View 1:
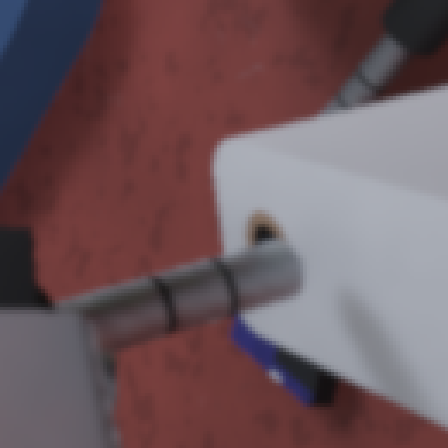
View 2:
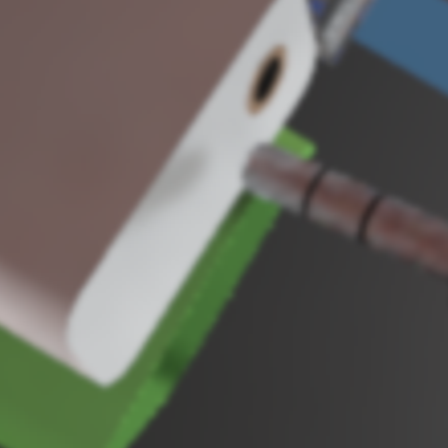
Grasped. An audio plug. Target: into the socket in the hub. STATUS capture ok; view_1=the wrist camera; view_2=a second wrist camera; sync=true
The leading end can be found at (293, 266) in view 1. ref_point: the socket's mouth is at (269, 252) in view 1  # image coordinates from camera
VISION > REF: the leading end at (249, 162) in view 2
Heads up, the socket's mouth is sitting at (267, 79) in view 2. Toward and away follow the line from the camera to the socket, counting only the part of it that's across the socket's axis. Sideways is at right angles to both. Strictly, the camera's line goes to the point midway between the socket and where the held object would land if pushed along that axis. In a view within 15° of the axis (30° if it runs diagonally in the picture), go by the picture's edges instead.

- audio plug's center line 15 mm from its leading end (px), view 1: (173, 301)
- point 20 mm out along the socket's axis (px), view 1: (116, 293)
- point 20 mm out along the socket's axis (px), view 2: (410, 145)
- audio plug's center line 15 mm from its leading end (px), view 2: (358, 212)
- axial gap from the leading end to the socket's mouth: 3.3 mm
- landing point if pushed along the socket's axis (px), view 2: (226, 150)
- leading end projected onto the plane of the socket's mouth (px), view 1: (318, 259)
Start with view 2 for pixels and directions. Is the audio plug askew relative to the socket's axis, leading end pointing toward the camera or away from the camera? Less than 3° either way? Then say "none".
none
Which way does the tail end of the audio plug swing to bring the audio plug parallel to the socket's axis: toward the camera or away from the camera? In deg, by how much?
0.7° away
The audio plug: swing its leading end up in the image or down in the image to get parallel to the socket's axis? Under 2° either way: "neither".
neither
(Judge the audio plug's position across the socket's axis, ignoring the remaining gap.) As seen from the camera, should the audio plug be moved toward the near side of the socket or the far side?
far
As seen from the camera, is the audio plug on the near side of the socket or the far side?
near
